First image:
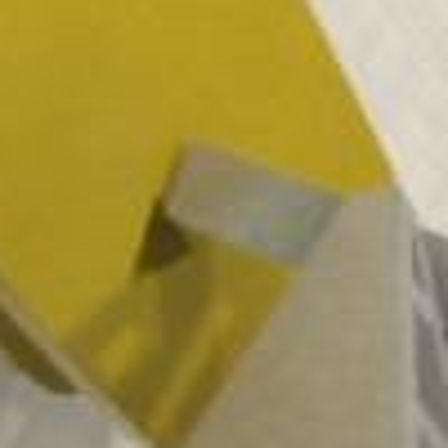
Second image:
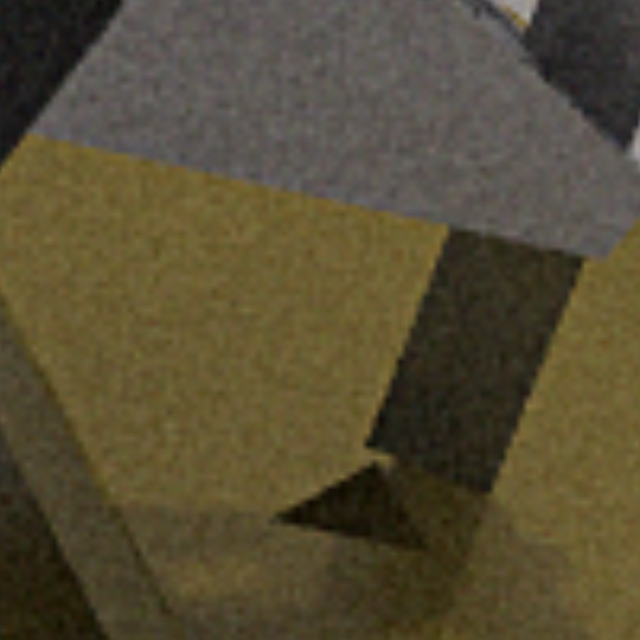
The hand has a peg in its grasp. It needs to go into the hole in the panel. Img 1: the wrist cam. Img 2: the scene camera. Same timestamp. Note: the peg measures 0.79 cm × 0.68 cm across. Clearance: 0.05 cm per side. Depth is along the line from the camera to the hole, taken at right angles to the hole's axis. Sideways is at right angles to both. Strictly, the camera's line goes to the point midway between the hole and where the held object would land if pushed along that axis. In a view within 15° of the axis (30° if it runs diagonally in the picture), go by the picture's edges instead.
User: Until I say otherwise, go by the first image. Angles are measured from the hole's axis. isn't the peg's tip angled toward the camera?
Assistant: yes
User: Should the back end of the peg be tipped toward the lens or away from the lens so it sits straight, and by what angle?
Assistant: Toward the lens, 12°
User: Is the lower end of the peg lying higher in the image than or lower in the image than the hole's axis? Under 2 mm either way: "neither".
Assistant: Higher
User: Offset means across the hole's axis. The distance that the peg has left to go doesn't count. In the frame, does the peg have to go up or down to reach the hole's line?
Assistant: It has to go down in the frame.
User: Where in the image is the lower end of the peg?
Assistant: (186, 178)
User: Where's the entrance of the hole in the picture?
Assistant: (160, 244)
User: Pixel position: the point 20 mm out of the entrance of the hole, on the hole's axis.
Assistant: (314, 315)
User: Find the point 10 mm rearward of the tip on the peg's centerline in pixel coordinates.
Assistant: (272, 213)
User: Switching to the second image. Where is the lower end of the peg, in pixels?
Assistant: (435, 449)
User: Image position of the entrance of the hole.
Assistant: (359, 511)
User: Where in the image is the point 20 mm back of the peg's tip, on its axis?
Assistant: (533, 201)
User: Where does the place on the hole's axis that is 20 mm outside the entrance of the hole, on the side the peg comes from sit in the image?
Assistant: (405, 222)
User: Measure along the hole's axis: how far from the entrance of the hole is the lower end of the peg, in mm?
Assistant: 1.0 mm
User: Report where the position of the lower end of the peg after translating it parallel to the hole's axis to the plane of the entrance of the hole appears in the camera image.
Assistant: (432, 463)
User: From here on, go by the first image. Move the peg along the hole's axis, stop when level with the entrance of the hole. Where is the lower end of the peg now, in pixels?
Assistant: (179, 175)
